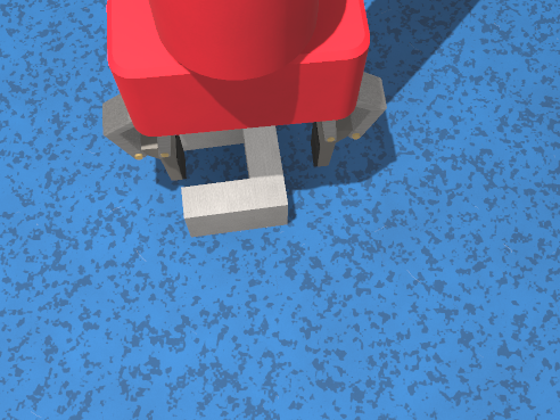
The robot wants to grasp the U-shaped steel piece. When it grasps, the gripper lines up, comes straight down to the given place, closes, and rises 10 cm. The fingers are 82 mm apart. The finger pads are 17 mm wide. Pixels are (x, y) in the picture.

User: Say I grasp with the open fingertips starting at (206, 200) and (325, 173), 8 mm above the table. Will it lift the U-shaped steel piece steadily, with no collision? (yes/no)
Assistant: no
